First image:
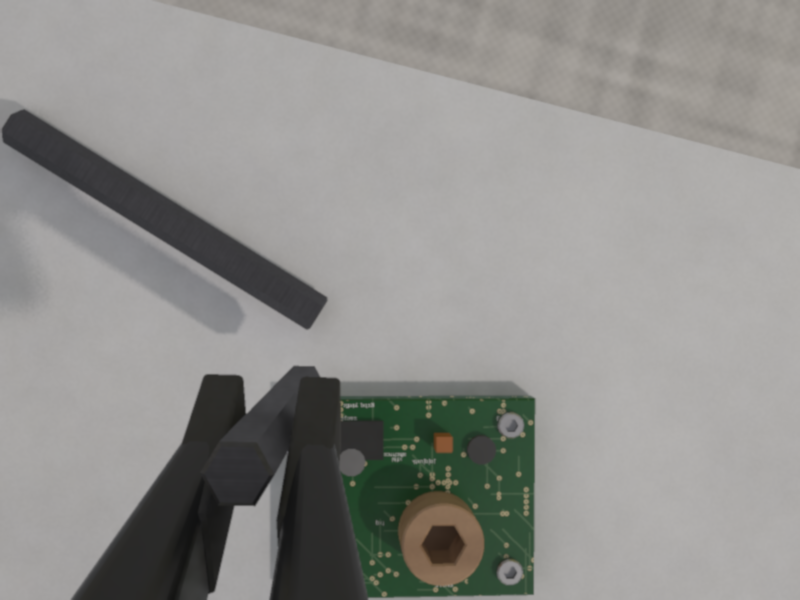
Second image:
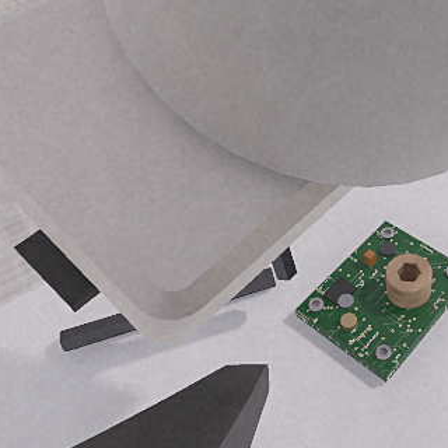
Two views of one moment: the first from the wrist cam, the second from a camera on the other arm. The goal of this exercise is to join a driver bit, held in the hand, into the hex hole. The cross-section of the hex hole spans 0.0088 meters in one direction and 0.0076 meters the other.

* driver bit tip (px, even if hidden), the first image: (303, 383)
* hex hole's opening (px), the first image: (443, 545)
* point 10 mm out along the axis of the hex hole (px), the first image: (449, 560)
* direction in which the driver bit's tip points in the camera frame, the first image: [-0.01, -0.04, 1.00]
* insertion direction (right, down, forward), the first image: [-0.07, -0.01, 1.00]
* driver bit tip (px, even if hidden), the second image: (286, 272)
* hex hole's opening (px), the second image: (408, 271)
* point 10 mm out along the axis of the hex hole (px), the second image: (408, 254)
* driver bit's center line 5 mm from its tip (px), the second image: (283, 264)
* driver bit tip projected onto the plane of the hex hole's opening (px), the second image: (287, 277)
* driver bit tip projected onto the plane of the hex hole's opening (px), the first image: (304, 382)
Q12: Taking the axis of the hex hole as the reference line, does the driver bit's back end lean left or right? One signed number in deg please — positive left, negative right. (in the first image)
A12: 3
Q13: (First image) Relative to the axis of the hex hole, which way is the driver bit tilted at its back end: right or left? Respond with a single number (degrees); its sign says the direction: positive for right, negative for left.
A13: -3
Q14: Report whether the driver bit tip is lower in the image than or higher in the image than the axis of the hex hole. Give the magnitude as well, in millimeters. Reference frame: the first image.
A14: higher, 32.5 mm
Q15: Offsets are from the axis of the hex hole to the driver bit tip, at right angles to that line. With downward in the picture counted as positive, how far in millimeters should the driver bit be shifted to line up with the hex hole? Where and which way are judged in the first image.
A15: +32.5 mm
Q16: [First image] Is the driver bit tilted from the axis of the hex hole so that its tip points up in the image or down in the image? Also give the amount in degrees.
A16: up, 1°
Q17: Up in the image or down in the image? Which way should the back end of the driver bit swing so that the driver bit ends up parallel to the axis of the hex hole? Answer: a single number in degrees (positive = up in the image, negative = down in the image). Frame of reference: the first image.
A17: 1
